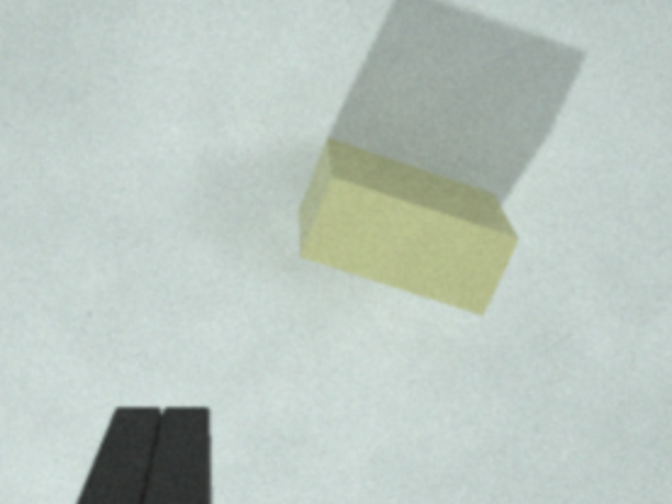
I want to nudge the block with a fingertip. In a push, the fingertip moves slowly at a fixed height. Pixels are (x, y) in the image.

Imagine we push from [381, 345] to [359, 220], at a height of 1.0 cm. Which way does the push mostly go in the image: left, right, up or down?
up

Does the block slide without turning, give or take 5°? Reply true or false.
false
